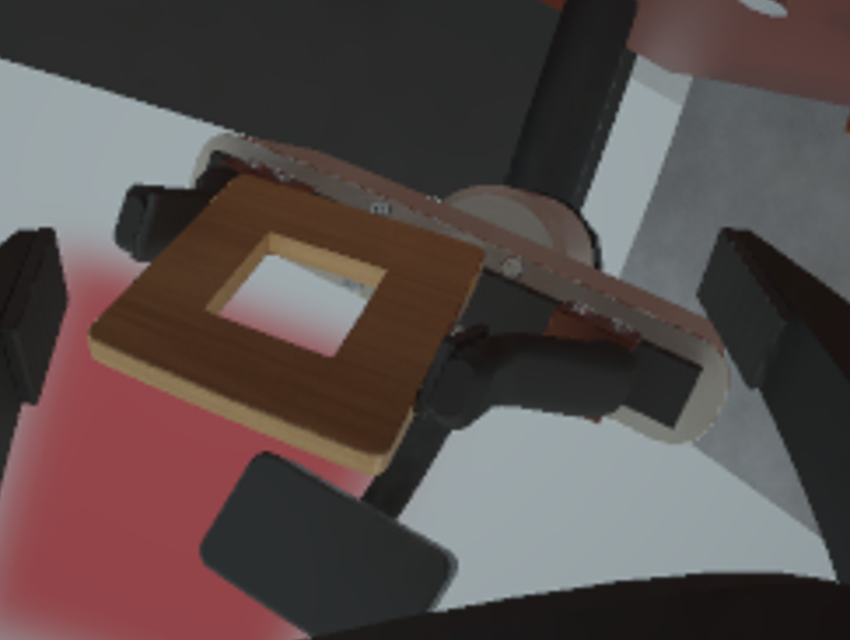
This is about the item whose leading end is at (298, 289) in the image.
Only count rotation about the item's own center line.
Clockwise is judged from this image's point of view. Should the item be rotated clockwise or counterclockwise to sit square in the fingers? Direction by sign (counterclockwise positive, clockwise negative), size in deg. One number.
-9
